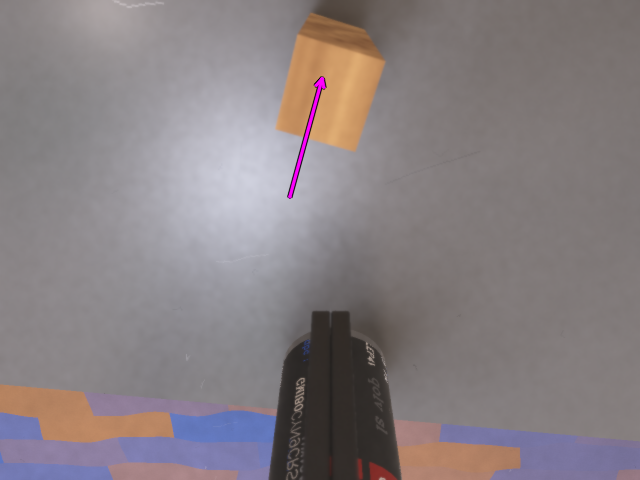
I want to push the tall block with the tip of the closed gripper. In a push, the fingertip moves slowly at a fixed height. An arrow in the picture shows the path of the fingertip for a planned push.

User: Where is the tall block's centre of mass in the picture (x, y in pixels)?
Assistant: (328, 69)
